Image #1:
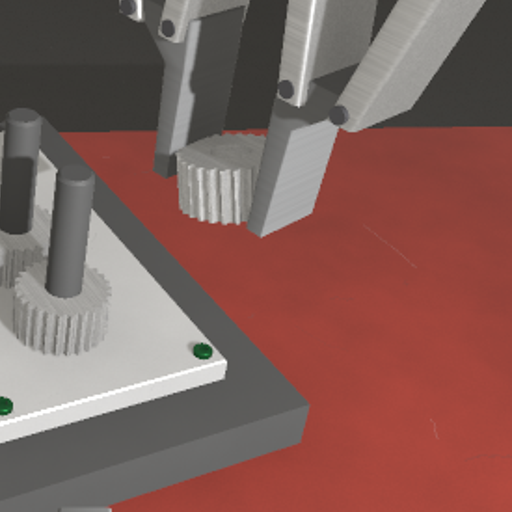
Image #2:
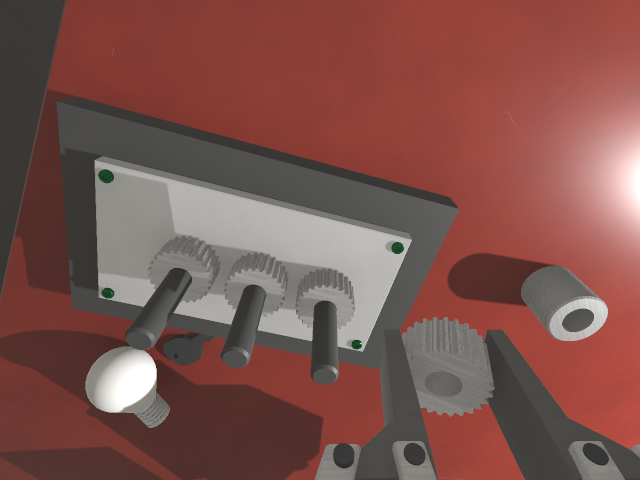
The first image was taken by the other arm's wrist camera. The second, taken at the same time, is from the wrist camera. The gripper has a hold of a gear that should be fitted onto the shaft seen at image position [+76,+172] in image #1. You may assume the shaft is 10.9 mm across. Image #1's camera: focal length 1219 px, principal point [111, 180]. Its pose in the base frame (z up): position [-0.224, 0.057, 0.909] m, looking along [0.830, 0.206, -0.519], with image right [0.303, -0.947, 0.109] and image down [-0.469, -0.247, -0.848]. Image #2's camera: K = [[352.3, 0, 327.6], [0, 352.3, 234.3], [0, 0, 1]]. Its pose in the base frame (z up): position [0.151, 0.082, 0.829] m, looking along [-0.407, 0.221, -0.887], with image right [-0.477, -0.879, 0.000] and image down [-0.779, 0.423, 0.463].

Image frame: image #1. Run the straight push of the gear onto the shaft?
Not yet. Swing the gear's tail end 11° right and 9° towards the camera, pivoting on its leading end. Move the gear 43.5 mm left and 11.6 mm away from the camera. Then slide it straight on.
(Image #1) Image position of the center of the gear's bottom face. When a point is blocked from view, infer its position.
[233, 202]
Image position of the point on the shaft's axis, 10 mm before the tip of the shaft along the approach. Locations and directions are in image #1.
[79, 141]
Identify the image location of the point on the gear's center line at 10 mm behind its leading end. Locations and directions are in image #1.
[231, 167]
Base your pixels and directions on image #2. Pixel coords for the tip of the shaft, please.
[324, 376]
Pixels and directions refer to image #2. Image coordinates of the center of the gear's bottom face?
[442, 349]
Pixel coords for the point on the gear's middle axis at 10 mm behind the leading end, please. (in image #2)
[442, 372]
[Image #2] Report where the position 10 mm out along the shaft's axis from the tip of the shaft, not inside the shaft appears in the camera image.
[324, 399]
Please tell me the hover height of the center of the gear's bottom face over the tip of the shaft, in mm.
5.0 mm
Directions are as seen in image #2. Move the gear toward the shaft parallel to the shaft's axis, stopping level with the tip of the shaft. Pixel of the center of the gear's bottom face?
[438, 339]
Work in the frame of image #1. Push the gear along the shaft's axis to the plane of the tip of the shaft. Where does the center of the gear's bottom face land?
[230, 218]
